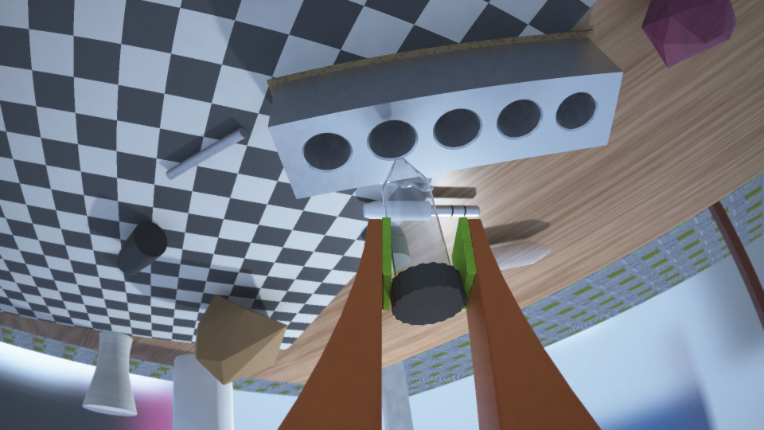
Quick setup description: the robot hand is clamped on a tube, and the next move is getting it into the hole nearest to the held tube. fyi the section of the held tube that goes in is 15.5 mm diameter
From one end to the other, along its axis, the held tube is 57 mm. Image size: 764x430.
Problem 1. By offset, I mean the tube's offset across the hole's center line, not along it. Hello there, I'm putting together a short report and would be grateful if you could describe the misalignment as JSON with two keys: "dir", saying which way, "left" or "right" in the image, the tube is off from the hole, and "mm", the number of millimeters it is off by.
{"dir": "right", "mm": 1.0}
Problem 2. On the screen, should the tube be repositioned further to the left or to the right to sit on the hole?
It should be repositioned further to the left.
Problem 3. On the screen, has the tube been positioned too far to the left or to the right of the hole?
It has been positioned too far to the right.
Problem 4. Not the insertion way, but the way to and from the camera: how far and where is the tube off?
4.5 mm too far from the camera
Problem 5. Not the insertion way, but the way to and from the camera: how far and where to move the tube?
4.5 mm closer to the camera
